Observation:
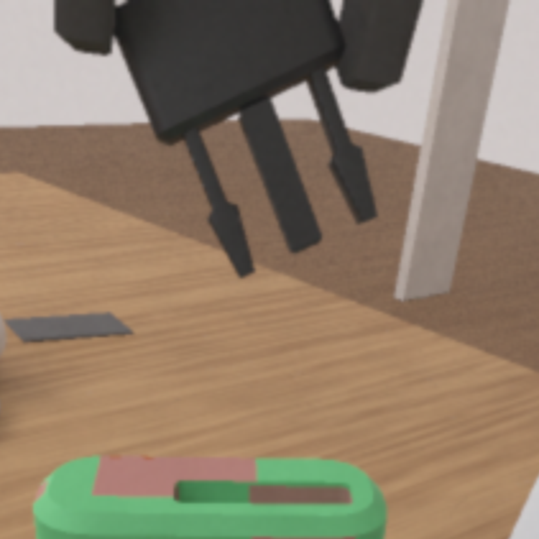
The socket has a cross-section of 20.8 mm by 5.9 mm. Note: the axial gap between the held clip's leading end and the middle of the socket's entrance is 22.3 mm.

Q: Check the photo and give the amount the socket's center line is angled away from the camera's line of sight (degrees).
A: 64

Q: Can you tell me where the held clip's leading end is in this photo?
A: [307, 248]

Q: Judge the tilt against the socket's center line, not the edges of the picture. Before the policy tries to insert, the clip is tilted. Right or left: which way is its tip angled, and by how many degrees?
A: Right, 25 degrees

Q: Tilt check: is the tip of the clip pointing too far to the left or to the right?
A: right

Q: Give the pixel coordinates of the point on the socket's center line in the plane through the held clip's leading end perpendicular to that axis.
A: [271, 299]

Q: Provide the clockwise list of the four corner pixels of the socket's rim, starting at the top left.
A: [174, 480], [349, 482], [355, 505], [173, 502]

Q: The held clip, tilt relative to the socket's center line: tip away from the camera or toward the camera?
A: toward

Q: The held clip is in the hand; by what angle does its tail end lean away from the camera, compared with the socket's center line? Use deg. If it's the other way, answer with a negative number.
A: 12

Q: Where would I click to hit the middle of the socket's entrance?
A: [263, 492]

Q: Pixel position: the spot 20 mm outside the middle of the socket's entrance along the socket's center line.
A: [270, 321]

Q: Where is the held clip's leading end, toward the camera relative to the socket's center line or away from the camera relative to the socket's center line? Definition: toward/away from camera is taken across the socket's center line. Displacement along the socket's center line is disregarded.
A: away

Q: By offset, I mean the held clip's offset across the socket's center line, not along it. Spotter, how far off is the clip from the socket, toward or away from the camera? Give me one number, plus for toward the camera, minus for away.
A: -22.7 mm

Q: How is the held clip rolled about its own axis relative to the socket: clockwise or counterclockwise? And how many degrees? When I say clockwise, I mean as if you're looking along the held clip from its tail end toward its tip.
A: 3 deg counterclockwise

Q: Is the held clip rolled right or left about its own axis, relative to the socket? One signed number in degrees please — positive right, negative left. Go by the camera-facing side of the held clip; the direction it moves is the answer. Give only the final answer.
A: 3

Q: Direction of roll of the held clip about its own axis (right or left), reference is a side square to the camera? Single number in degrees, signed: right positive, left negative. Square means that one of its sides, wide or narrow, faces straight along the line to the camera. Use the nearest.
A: 6

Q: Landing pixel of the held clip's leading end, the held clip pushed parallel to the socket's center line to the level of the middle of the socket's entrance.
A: [296, 419]
